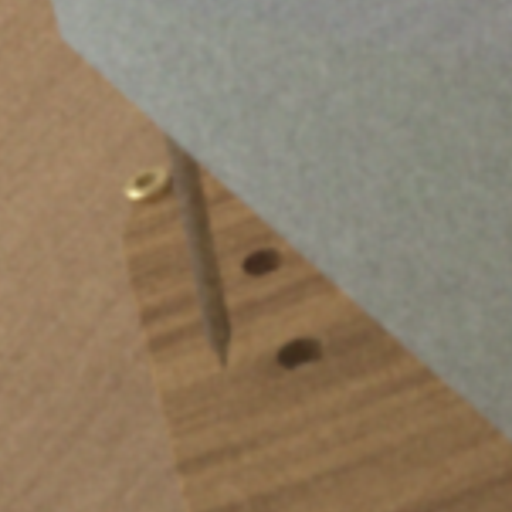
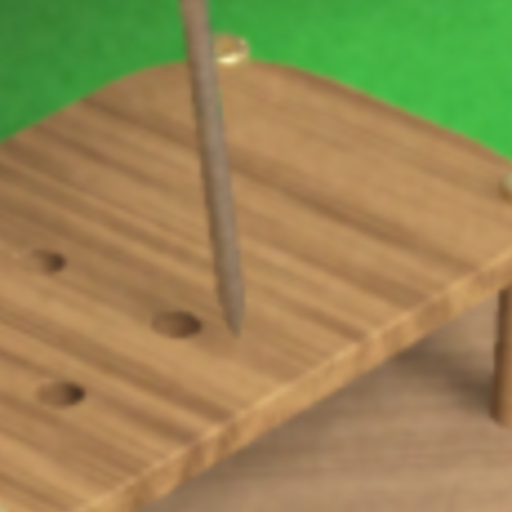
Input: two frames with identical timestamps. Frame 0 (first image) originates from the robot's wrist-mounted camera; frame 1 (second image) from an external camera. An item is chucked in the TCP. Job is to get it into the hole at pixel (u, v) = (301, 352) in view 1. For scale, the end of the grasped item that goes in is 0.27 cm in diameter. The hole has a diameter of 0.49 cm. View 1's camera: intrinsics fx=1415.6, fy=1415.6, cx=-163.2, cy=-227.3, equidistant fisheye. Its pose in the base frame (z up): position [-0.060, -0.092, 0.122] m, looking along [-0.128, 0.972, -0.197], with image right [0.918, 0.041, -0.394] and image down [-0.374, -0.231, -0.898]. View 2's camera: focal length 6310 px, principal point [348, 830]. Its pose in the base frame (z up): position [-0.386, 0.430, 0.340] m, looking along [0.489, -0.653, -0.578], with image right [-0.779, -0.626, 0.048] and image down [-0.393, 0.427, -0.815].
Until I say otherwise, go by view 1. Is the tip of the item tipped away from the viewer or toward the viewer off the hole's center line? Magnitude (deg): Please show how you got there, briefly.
If it were straight, the item would be seen about 50° from end-on
It's seen about 55° from end-on
Its tail end leans 55 - 50 = 5° away from the viewer, so its tip points toward the viewer
Final answer: 5° toward

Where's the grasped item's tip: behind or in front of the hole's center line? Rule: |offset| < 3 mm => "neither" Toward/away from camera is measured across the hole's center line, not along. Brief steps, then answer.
View 1: tip at [224, 366], hole at [301, 352]
View 2: tip at [236, 338], hole at [176, 323]
Let g be the gap along the axis, d the offset away from view 1's camera, and s the offset to the right in view 1
s ≈ -7.8 mm
In view 1 it looks 1.3 mm out along the axis: 0.76 g + 0.64 d + 0.02 s = 1.3
In view 2 it looks -1.1 mm out along the axis: 0.86 g - 0.4 d + 0.32 s = -1.1
Solving: g = 1.7 mm, d = 0.2 mm
Final answer: neither

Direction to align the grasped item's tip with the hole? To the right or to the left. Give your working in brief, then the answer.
Tip at [224, 366], hole at [301, 352]
Gap along the axis ≈ 1.7 mm
Pushed straight in, it lands at [228, 377]
Its miss has a component of 77.0 px to the left
Scale that way ≈ 9.92 px/mm
Offset = 77.0 / 9.92 = 7.8 mm
Final answer: right

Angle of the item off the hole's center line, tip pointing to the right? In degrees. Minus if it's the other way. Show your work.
Tip at [224, 366]
20 mm back along its center line: [191, 199]
If it were straight, that would be at [167, 215]
The difference has a component of 28.0 px to the right
At about 10.6 px/mm, that's 28.0 / 10.6 = 2.6 mm
Its tail end leans asin(2.6 / 20) = 7° that way, so its tip points to the left
Final answer: -7
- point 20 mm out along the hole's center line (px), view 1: [249, 201]
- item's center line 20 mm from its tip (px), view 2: [213, 153]
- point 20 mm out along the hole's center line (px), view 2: [183, 142]
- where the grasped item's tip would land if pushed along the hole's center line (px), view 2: [236, 353]

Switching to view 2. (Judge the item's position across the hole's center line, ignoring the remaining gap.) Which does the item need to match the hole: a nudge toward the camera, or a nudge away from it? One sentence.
It needs a nudge away from the camera.

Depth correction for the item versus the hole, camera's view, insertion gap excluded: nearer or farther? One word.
farther
